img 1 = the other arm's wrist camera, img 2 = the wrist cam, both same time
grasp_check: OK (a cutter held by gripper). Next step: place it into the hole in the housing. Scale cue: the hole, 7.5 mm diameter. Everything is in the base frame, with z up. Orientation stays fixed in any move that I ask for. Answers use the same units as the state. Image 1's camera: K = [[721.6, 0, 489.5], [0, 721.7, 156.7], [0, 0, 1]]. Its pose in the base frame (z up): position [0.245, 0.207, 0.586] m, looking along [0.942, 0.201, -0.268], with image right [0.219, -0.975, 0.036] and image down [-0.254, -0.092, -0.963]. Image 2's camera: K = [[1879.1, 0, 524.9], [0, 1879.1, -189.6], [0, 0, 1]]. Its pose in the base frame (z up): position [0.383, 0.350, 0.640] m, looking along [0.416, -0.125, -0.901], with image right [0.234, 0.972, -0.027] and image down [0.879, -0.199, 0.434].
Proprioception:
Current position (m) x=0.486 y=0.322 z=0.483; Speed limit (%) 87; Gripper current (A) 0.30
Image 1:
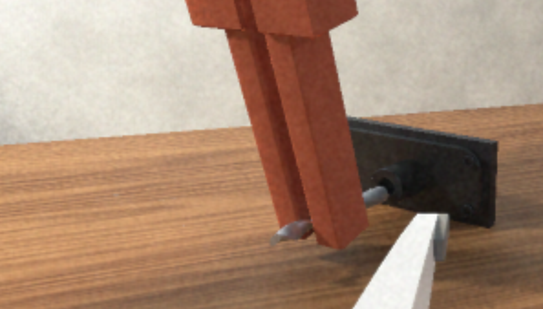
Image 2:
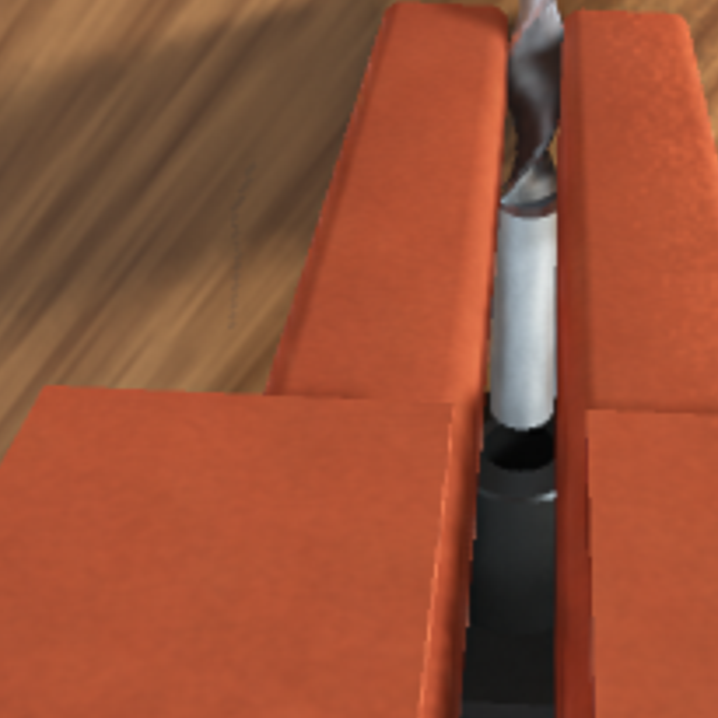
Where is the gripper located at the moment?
x=0.486 y=0.322 z=0.483
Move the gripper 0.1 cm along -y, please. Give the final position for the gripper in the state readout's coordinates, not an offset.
x=0.486 y=0.321 z=0.483
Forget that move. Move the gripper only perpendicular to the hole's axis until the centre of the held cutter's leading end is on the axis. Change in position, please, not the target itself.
x=0.000 y=0.000 z=0.002
